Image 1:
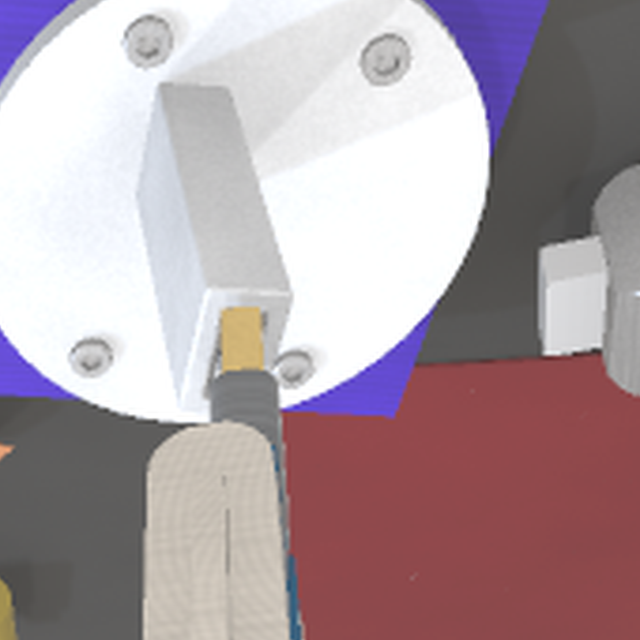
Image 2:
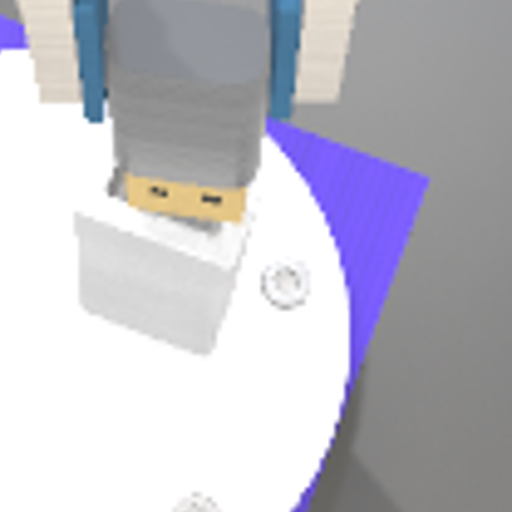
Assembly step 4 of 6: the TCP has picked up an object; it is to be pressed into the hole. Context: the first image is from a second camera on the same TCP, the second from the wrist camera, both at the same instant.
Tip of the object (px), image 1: [239, 347]
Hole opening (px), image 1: [234, 355]
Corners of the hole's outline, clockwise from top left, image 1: [225, 309], [267, 312], [243, 399], [203, 397]
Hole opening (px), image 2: [169, 193]
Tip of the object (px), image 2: [188, 196]
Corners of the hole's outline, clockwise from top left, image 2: [121, 150], [234, 193], [217, 237], [103, 193]
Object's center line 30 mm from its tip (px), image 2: [188, 68]
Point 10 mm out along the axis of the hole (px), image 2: [172, 166]
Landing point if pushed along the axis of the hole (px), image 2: [187, 199]
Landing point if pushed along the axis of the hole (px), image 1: [237, 341]

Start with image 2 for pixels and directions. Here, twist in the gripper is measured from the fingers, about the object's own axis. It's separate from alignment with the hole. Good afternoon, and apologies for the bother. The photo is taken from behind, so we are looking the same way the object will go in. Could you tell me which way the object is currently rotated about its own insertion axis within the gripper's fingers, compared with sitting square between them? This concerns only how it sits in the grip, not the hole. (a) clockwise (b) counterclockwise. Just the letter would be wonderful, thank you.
a

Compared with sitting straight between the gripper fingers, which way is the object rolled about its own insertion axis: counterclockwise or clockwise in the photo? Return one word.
clockwise

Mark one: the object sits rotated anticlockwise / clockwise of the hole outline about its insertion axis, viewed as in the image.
anticlockwise

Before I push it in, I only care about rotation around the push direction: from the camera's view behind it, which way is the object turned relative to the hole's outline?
Counterclockwise

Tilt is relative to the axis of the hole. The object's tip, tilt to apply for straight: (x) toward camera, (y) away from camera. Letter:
y

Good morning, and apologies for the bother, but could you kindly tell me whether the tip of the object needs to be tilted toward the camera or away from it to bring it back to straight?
Away

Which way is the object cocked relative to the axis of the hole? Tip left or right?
Right

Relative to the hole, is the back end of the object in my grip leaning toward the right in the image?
No
